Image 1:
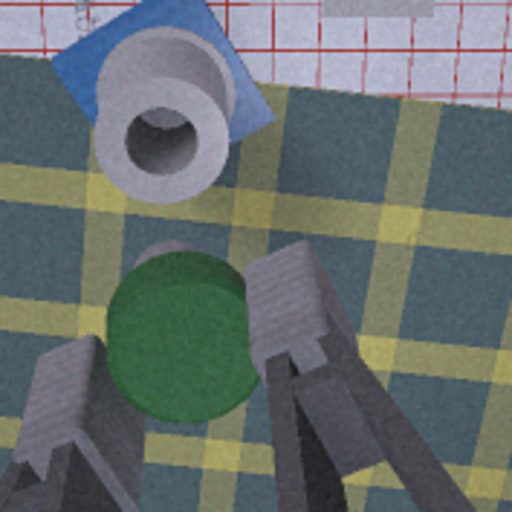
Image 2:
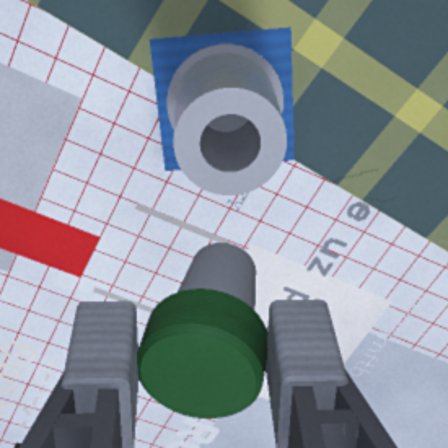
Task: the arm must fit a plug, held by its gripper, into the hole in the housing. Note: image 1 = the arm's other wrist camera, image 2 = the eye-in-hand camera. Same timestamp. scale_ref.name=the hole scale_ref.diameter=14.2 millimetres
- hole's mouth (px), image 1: x=161, y=142
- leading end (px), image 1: x=171, y=278
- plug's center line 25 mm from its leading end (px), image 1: x=188, y=345
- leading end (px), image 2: x=223, y=269
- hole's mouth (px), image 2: x=230, y=143
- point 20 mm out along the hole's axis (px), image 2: x=235, y=179
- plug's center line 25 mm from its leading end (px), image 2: x=200, y=367
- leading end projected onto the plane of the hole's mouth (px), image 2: x=213, y=144
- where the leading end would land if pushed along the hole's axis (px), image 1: x=179, y=133

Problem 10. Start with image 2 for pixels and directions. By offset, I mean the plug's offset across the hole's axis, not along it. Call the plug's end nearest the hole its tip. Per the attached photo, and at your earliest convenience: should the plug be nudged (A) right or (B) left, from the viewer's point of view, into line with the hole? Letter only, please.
A

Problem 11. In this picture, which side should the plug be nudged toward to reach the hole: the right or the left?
It should be nudged toward the right.

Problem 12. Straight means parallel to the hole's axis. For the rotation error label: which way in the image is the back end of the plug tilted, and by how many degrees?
Left, 11°

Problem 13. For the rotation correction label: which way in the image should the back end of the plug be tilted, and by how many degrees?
Right, 11°

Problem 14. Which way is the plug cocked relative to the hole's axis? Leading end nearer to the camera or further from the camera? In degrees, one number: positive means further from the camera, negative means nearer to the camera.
-5

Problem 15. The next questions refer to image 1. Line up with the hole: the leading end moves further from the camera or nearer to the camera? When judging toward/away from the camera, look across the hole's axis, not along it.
further
